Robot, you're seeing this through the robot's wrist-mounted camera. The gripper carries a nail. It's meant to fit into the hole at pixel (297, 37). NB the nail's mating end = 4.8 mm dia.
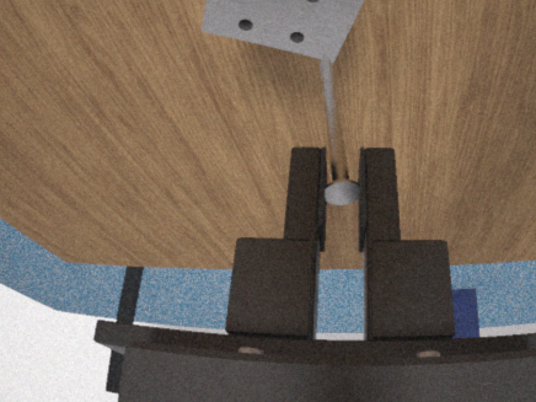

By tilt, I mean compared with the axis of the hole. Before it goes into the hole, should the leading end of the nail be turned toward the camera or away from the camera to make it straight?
toward
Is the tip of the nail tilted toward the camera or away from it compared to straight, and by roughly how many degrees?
Away from the camera, 6.9°
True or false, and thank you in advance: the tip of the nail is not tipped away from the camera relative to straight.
False
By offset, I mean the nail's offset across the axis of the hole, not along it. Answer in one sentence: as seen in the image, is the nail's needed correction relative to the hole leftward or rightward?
Its needed correction is leftward.
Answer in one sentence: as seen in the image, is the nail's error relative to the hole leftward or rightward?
Its error is rightward.
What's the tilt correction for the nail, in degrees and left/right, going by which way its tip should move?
5.3° right
